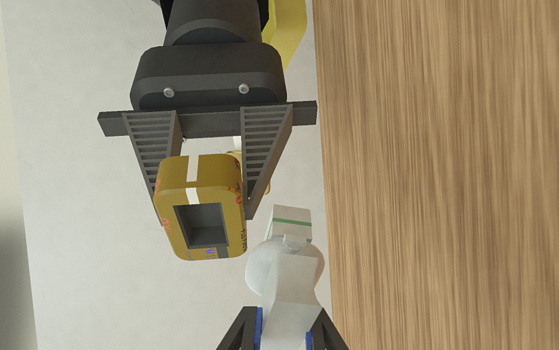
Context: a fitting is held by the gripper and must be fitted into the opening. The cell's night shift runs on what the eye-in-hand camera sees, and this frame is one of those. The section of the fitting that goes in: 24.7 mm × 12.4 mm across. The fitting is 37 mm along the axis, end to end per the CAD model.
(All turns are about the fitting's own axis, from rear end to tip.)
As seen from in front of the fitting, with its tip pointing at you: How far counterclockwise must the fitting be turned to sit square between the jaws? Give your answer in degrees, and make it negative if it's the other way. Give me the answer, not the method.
-11
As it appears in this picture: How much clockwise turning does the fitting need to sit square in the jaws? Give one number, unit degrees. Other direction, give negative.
-11
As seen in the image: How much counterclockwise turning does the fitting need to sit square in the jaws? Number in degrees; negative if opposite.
11
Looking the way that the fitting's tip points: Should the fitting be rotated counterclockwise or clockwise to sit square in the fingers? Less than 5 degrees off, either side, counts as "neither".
Counterclockwise
